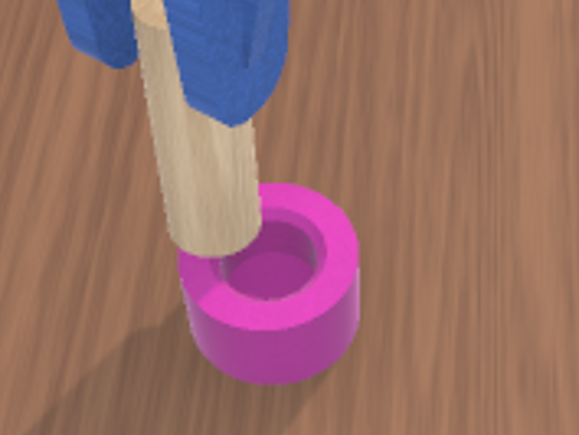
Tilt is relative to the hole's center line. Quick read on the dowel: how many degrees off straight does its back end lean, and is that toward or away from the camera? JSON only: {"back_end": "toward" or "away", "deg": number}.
{"back_end": "away", "deg": 7}
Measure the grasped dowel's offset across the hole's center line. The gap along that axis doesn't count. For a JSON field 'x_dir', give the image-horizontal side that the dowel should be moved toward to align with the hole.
right
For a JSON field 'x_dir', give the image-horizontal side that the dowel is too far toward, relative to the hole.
left
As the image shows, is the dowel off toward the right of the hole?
No
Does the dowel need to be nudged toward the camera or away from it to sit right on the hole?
Toward it
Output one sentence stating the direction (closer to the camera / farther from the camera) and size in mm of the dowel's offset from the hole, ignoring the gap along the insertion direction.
The dowel is 5.6 mm farther from the camera.
